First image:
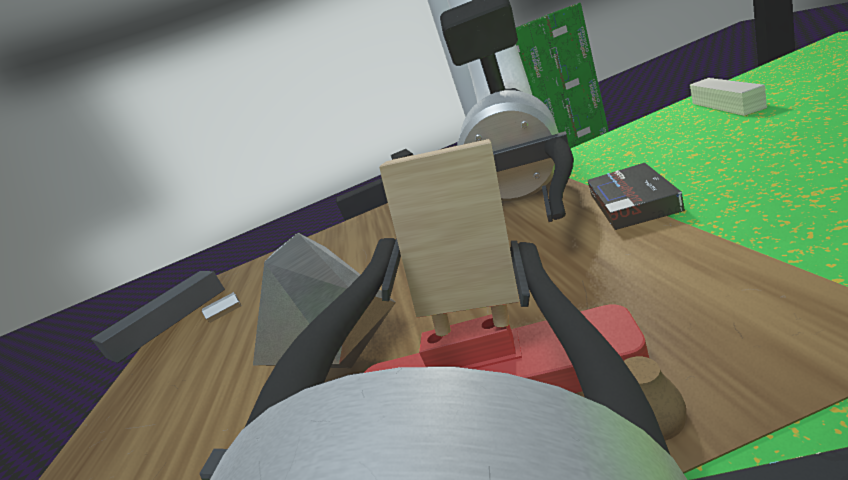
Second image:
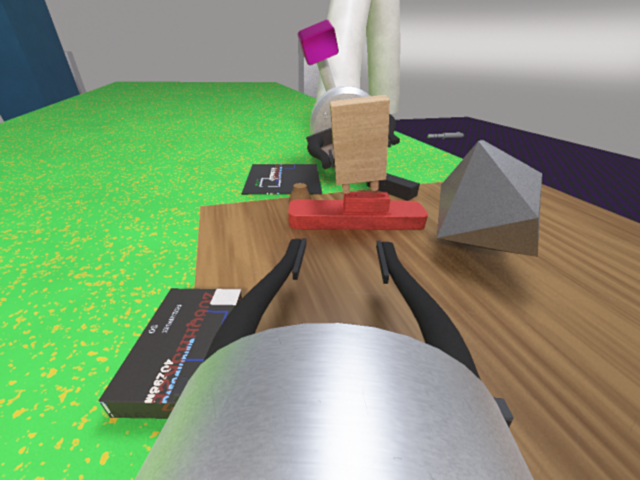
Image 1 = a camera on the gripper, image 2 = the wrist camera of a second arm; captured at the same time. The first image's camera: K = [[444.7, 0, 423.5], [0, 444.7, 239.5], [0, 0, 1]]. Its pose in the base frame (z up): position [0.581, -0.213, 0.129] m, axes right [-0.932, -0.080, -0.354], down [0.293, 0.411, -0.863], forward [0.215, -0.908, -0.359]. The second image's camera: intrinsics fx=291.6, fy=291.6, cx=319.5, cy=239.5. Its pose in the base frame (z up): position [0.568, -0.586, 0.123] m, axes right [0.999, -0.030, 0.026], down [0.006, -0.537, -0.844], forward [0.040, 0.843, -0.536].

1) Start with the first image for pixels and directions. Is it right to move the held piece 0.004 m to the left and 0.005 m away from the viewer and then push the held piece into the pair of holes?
No. Tilt the held piece's top 9 degrees to the left and 5 degrees toward the viewer, pivoting on its lower end. Then make that move, and push it straight in.
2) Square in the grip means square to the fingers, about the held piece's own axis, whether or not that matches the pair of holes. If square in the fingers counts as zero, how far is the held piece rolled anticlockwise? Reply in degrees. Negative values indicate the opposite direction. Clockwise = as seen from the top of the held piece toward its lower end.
-2
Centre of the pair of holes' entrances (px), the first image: [461, 330]
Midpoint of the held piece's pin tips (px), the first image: [472, 328]
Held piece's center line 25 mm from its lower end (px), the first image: [460, 270]
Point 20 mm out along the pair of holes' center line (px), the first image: [445, 290]
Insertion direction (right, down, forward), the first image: [0.35, 0.86, 0.36]
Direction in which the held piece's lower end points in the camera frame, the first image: [0.22, 0.94, 0.27]
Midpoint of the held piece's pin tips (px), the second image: [360, 190]
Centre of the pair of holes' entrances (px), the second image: [366, 195]
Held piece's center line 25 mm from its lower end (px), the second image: [359, 162]
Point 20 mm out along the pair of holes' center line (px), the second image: [369, 171]
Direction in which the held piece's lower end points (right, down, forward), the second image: [0.10, 0.76, 0.64]
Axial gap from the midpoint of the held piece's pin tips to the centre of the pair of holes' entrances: 0.002 m
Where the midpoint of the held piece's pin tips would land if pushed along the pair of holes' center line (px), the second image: [360, 193]
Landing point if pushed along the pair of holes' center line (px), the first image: [474, 333]
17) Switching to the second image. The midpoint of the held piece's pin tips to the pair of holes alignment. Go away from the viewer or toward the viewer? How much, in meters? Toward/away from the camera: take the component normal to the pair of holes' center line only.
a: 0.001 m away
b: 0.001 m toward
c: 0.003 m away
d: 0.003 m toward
d
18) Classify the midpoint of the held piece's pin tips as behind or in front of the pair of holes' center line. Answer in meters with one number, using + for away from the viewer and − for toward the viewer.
0.003
